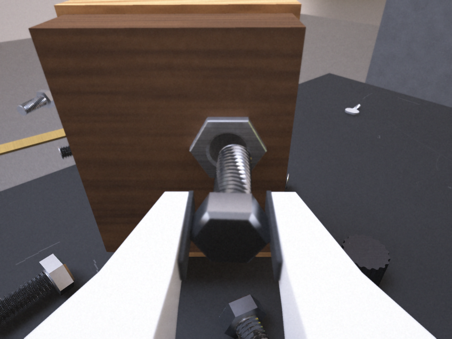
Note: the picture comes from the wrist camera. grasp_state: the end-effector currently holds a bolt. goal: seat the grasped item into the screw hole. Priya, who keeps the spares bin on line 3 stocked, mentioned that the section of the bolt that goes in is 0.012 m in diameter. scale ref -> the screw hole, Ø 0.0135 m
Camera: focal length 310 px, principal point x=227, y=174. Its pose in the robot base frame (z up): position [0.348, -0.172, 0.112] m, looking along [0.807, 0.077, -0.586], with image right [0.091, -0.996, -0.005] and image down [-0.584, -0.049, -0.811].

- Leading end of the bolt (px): x=234, y=157
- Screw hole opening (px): x=228, y=151
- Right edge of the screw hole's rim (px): x=247, y=151
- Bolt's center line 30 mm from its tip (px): x=230, y=217
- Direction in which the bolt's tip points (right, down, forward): [0.05, -0.60, 0.80]
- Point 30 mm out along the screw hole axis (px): x=227, y=209
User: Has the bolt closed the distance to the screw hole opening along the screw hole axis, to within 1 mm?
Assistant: Yes
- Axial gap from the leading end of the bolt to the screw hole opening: 0.4 mm
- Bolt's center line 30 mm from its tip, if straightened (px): x=235, y=216
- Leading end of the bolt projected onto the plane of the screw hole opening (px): x=234, y=156
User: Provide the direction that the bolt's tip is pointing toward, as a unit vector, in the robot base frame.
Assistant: [1.00, 0.04, 0.01]
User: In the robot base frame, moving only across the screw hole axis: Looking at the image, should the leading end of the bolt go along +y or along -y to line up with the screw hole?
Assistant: +y
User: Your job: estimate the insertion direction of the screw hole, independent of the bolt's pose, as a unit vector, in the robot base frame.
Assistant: [1.00, 0.08, 0.00]
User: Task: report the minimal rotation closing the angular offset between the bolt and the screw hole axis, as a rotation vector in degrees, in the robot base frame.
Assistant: [0, 1, 3]
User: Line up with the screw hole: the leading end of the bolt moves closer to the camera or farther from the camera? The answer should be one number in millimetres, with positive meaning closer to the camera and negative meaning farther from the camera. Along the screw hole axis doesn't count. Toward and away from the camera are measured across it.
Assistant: 2.2
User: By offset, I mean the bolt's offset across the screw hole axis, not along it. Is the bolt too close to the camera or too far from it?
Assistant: Too far
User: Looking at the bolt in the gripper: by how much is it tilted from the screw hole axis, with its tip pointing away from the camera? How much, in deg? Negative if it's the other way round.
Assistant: -1
